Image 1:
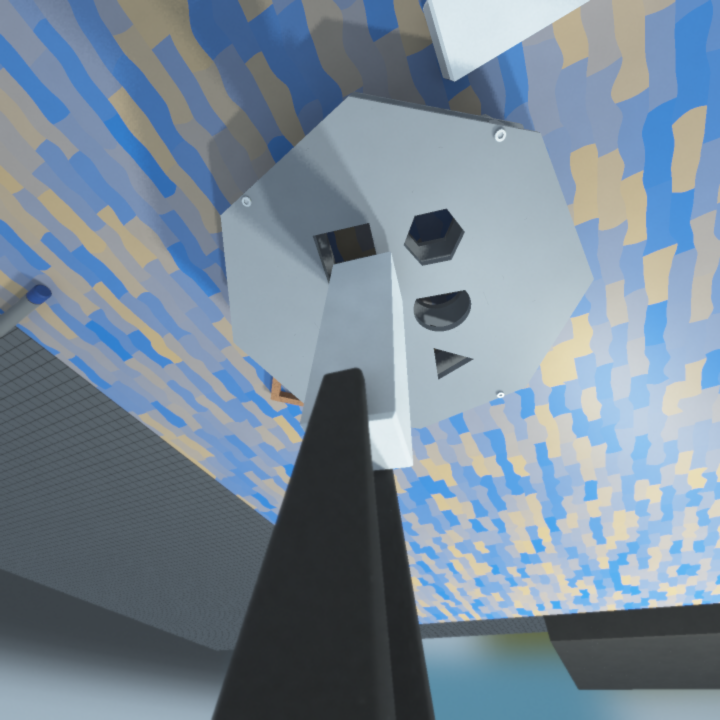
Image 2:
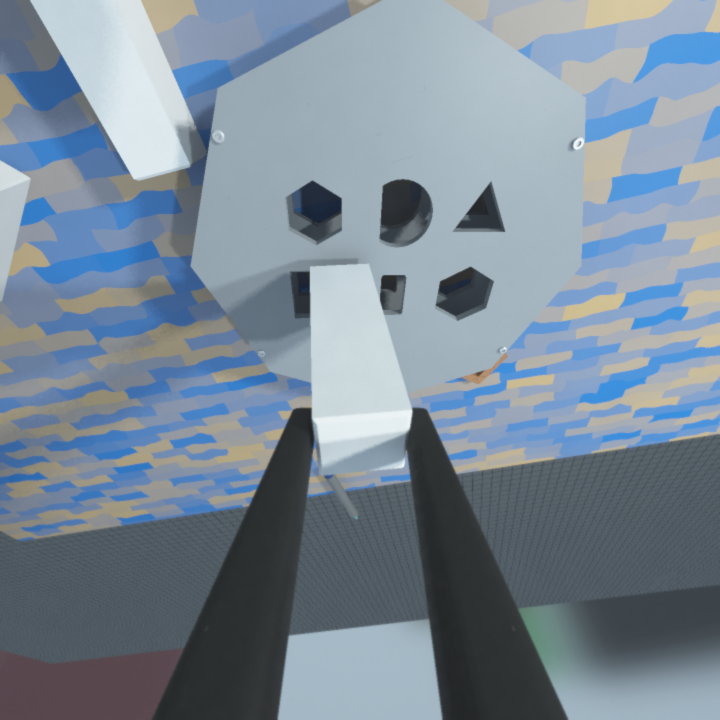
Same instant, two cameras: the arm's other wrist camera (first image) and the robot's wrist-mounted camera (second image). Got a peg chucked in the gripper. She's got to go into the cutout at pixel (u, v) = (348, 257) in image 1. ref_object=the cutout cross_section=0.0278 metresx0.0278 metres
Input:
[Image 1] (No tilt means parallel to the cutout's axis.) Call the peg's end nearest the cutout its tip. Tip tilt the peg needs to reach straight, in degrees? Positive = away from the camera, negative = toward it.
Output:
+3°

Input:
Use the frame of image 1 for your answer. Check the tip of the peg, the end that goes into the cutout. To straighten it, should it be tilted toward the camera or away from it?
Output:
Away from it

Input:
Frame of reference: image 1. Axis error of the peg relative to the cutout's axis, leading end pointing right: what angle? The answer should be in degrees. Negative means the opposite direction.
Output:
-1

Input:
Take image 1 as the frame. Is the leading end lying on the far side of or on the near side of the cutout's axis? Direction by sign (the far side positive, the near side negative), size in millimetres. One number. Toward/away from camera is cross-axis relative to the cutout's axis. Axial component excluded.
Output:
7.3

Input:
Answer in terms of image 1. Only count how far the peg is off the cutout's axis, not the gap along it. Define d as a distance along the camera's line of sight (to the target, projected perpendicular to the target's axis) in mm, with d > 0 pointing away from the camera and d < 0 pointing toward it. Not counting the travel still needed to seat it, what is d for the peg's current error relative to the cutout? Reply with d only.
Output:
7.3

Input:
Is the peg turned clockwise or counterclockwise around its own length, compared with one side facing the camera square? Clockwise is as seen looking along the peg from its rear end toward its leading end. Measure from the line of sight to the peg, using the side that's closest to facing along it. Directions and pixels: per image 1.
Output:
Counterclockwise

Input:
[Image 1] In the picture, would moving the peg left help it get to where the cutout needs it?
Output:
Yes

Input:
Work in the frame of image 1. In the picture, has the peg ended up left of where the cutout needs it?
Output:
No
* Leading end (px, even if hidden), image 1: (369, 282)
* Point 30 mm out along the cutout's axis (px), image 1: (342, 286)
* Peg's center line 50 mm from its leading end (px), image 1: (365, 350)
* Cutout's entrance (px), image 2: (319, 295)
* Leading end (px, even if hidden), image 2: (340, 290)
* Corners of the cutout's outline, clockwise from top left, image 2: (289, 271), (345, 271), (345, 317), (294, 318)
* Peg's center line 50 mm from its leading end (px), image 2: (349, 354)
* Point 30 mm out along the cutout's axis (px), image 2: (316, 328)
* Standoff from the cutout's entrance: 8.7 mm
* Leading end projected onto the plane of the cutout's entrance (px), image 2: (340, 281)
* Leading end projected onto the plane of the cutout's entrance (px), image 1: (369, 274)
